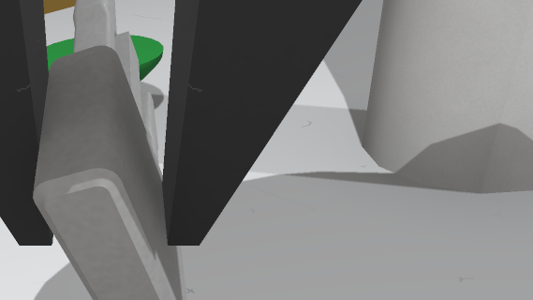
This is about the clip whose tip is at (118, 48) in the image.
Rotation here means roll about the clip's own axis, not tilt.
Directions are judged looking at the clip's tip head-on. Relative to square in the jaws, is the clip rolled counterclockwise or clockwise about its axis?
Clockwise

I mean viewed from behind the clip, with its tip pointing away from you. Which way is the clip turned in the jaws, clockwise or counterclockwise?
Counterclockwise

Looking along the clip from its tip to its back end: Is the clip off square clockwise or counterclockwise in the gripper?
Clockwise

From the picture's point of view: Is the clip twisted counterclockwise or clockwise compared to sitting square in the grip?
Counterclockwise
